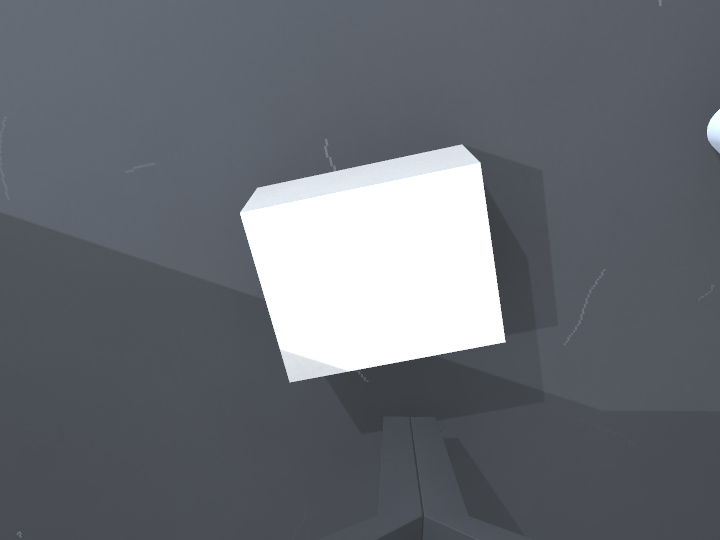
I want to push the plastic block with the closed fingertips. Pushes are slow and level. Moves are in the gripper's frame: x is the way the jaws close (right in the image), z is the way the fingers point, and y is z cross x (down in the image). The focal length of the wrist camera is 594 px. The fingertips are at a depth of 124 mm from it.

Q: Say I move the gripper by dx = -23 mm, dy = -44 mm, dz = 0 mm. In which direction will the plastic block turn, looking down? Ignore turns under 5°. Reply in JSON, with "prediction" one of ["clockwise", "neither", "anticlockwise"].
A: {"prediction": "clockwise"}

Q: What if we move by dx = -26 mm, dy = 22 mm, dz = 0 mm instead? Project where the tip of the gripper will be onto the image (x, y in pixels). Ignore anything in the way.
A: [284, 535]

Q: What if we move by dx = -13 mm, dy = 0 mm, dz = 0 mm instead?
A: [345, 454]
